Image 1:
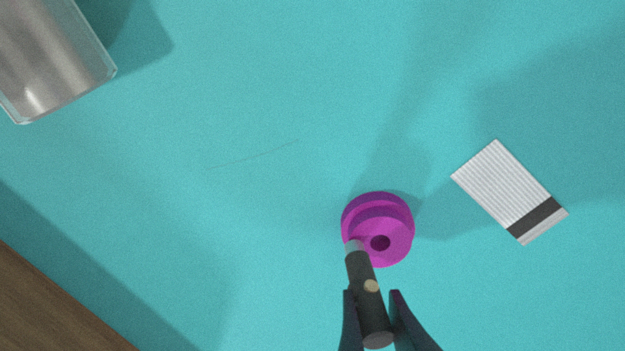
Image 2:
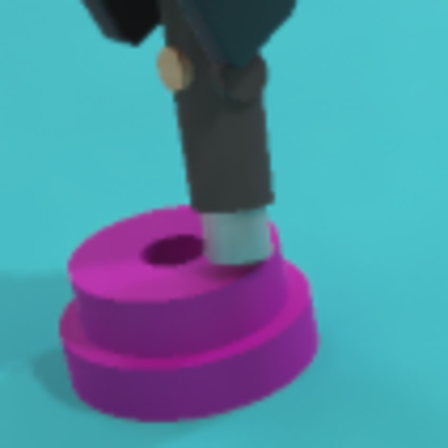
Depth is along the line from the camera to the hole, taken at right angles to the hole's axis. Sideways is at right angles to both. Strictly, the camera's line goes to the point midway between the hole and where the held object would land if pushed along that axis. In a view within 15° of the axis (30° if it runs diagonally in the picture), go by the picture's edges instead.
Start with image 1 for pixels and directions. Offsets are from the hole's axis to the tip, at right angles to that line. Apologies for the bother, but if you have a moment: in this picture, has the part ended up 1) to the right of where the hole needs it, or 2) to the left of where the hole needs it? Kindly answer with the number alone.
2
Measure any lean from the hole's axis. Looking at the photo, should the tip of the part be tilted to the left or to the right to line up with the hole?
To the right.
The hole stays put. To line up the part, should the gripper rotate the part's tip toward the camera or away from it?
Rotate the tip 13.8° away from the camera.
